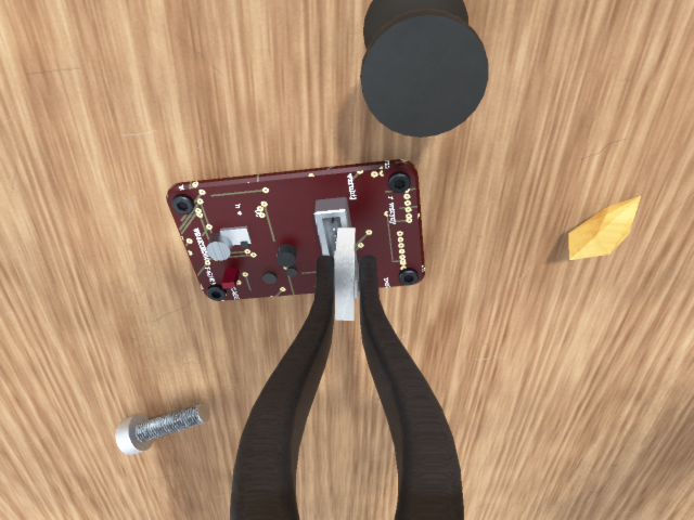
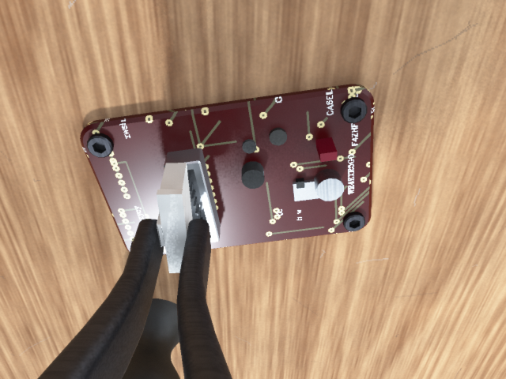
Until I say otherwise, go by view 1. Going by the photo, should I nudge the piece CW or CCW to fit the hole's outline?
Nudge it 8° CCW.
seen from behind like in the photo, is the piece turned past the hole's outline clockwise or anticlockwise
clockwise
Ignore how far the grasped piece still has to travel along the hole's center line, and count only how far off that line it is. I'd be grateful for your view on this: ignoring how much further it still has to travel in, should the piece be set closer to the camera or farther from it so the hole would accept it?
closer
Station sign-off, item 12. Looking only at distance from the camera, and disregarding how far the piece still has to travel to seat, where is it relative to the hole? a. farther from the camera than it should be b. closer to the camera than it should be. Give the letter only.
a
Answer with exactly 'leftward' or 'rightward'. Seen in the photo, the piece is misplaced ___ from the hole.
rightward
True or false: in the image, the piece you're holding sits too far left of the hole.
False
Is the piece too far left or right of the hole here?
right
